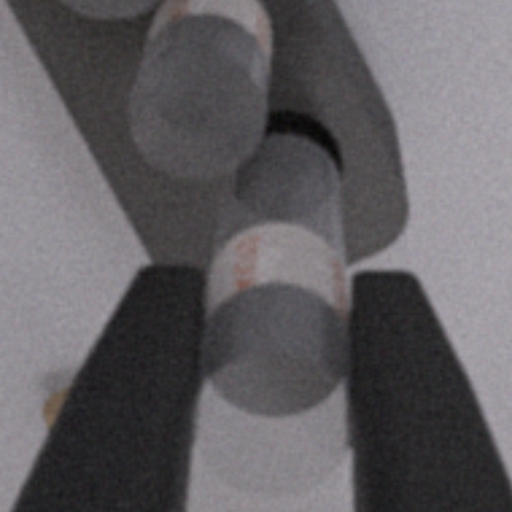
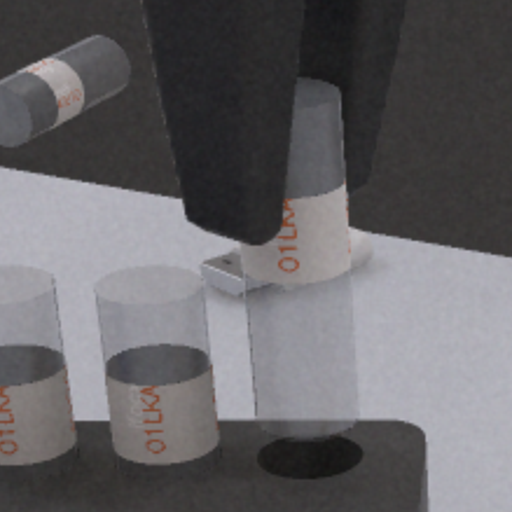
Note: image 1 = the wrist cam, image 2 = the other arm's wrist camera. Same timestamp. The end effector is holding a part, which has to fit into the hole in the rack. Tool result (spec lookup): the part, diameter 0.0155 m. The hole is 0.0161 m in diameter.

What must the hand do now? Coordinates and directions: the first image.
It's lined up and straight, so guide it straight in.
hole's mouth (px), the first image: (283, 165)
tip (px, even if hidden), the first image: (281, 186)
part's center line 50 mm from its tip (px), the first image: (273, 423)
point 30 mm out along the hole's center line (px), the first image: (280, 281)
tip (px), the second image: (308, 422)
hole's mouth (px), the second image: (310, 455)
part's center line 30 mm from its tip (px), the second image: (294, 232)
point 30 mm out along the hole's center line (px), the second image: (296, 269)
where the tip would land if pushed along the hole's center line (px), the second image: (310, 456)
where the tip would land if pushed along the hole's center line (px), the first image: (282, 167)
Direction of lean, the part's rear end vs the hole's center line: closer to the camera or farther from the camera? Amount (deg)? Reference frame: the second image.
0 degrees
